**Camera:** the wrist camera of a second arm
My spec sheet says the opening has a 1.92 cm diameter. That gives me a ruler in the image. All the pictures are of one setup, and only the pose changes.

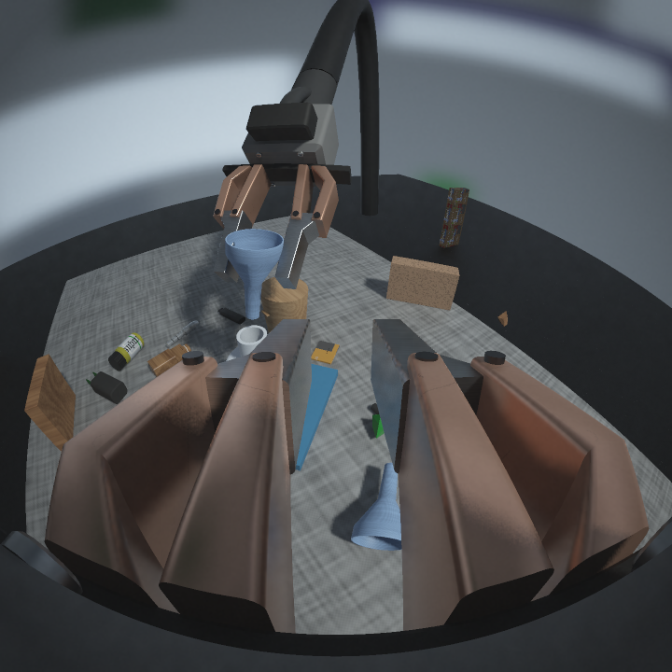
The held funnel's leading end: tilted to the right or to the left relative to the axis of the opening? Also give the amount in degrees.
8° left
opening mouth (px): [251, 334]
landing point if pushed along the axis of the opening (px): [254, 328]

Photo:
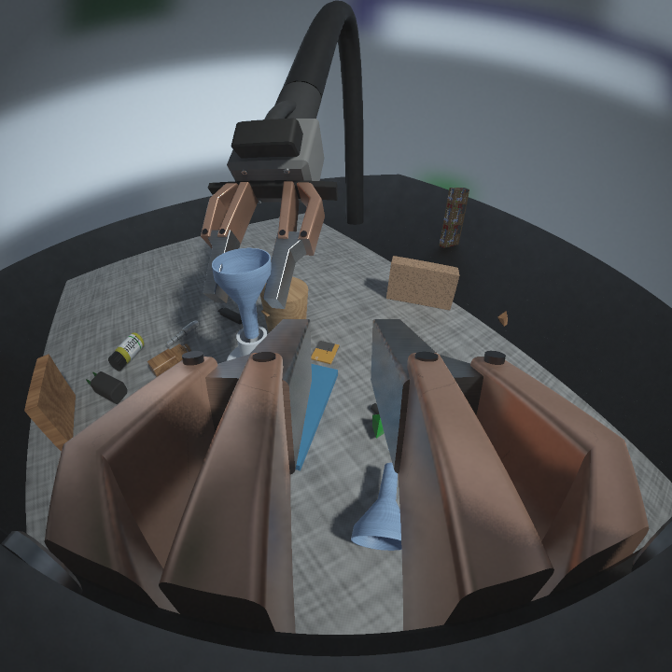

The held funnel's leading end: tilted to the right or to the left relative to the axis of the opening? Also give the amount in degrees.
0°

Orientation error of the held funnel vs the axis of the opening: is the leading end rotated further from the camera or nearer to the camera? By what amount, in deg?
0°
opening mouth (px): [251, 334]
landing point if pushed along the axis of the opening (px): [252, 336]

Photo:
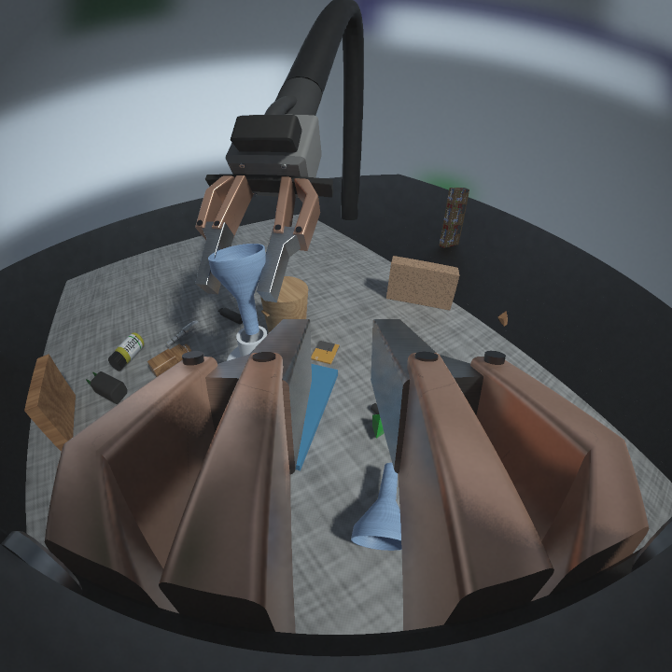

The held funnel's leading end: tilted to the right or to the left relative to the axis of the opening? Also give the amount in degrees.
3° right

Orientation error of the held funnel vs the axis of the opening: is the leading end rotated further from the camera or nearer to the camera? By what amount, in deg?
9° nearer
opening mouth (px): [251, 334]
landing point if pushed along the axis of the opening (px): [253, 336]

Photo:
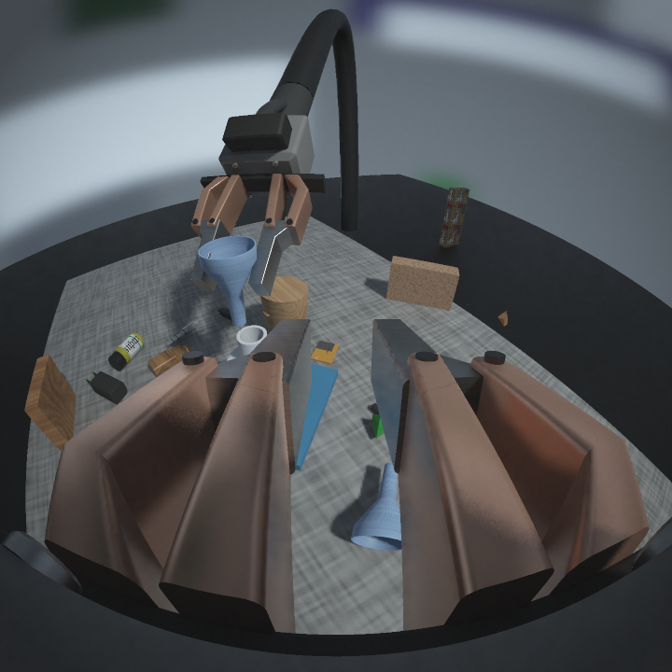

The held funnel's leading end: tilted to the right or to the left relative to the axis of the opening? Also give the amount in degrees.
0°

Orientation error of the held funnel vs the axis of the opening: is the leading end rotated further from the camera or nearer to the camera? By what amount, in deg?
0°
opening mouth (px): [251, 334]
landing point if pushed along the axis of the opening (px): [241, 332]

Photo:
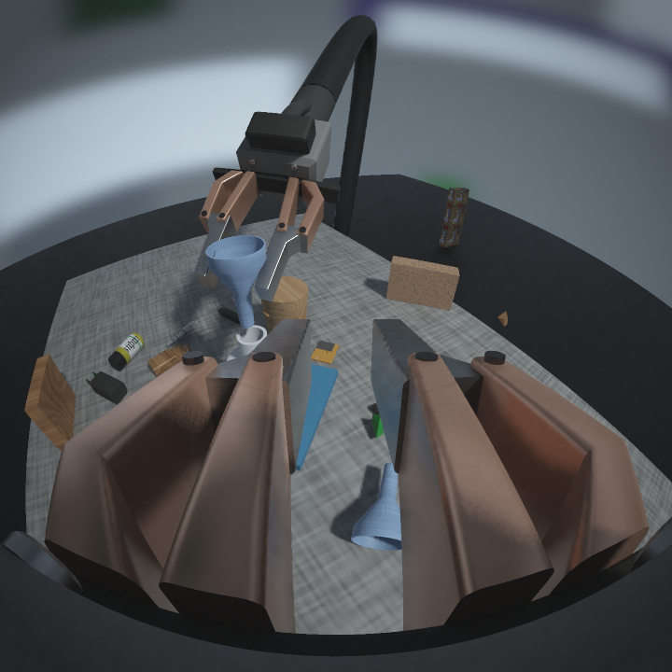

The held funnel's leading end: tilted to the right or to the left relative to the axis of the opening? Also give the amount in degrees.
0°

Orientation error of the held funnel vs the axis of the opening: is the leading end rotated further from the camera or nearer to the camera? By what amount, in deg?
0°
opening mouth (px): [251, 334]
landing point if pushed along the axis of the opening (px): [249, 335]

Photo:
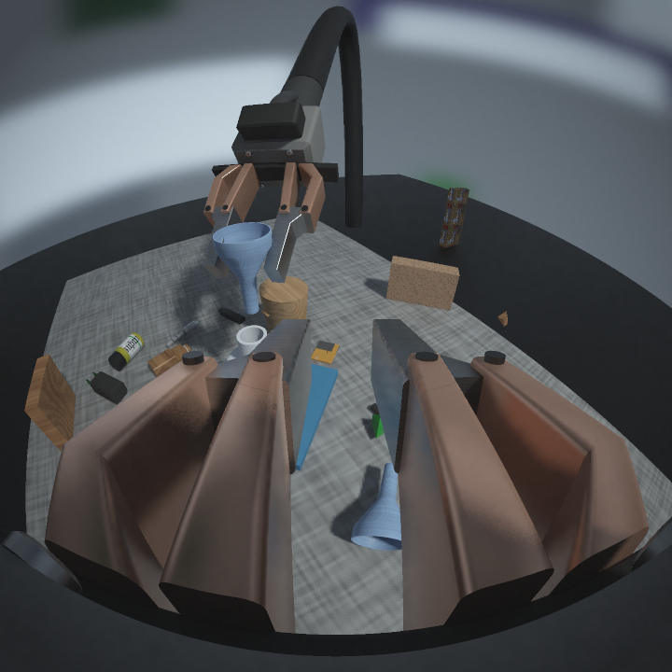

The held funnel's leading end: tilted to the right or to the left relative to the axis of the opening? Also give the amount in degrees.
0°

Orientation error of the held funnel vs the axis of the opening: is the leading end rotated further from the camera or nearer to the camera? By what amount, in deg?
0°
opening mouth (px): [251, 334]
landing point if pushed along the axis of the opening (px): [255, 329]

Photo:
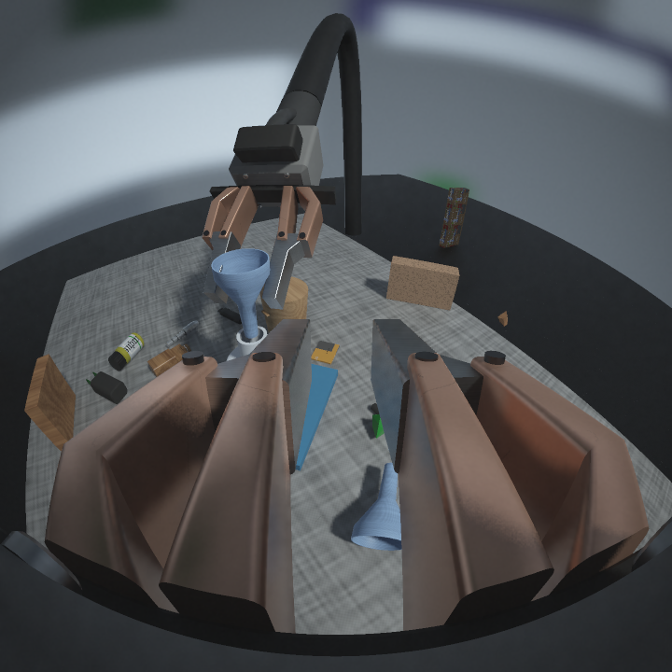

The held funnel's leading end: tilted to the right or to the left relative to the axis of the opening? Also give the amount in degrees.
0°

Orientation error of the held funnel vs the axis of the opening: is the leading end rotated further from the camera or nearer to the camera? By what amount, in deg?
0°
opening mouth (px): [251, 334]
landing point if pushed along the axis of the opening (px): [251, 334]

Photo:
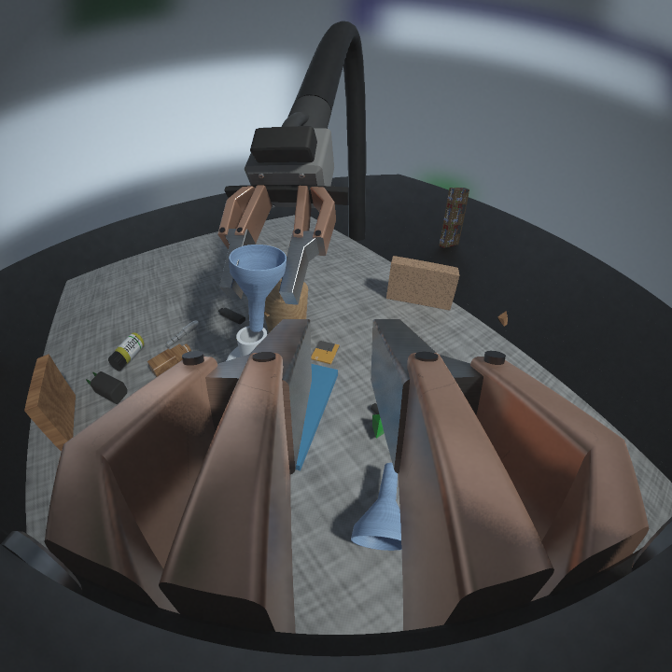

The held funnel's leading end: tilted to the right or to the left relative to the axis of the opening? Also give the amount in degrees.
7° left

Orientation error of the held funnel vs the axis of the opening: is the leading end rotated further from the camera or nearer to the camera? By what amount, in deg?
3° further
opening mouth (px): [251, 334]
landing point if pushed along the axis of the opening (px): [256, 328]
